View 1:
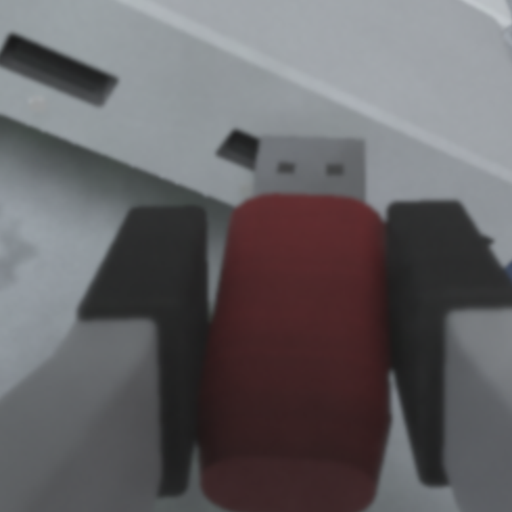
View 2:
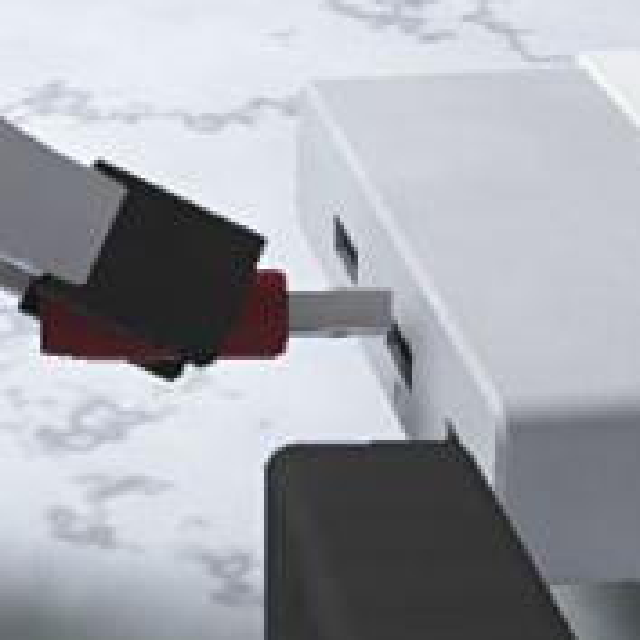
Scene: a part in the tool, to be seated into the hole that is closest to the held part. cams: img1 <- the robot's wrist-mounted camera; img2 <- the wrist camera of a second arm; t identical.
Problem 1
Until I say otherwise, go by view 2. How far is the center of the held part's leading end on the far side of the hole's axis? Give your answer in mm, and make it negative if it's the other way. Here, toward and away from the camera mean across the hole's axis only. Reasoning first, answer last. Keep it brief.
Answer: View 2: tip at (385, 313), hole at (398, 348)
View 1: tip at (312, 150), hole at (269, 160)
Let g be the gap along the axis, d the offset away from view 2's camera, and s the offset downward in view 2
s ≈ -4.1 mm
In view 2 it looks 1.2 mm out along the axis: 0.97 g + 0.24 d = 1.2
In view 1 it looks 4.9 mm across the axis (right is positive): -1.0 d - 0.04 s = 4.9
Solving: g = 2.4 mm, d = -4.7 mm
Answer: -4.7
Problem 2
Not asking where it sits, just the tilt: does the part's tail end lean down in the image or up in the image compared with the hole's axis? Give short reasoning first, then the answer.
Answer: Tip at (385, 313)
30 mm back along its center line: (125, 316)
If it were straight, that would be at (128, 330)
The difference has a component of 14.2 px up in the image
At about 8.87 px/mm, that's 14.2 / 8.87 = 1.6 mm
Its tail end leans asin(1.6 / 30) = 3° that way, so its tip points down in the image
Answer: Up
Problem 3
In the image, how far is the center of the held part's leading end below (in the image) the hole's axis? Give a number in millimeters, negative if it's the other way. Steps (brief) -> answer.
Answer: Tip at (385, 313), hole at (398, 348)
Gap along the axis ≈ 2.4 mm
Pushed straight in, it lands at (405, 312)
Its miss has a component of 36.0 px up in the image
Scale that way ≈ 8.71 px/mm
Offset = 36.0 / 8.71 = 4.1 mm
Answer: -4.1
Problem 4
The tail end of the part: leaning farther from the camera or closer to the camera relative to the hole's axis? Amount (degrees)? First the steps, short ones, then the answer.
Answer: If it were straight, the part would be seen about 76° from end-on
It's seen about 81° from end-on
Its tail end leans 81 - 76 = 5° farther from the camera, so its tip points closer to the camera
Answer: 5 degrees farther
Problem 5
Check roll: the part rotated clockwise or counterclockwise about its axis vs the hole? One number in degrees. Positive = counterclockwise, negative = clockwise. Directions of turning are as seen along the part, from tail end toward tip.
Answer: 32
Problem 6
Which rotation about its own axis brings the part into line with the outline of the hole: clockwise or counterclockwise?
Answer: Clockwise
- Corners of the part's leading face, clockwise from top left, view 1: (260, 133), (366, 137), (364, 167), (261, 163)
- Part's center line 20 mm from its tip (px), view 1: (302, 286)
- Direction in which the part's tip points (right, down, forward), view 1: [0.04, -0.54, 0.84]
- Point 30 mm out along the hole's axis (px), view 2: (146, 365)
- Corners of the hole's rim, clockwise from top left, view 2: (386, 304), (413, 354), (411, 394), (384, 343)
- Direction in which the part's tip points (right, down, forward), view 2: [1.00, -0.01, 0.05]
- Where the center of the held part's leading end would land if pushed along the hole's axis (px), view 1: (312, 136)
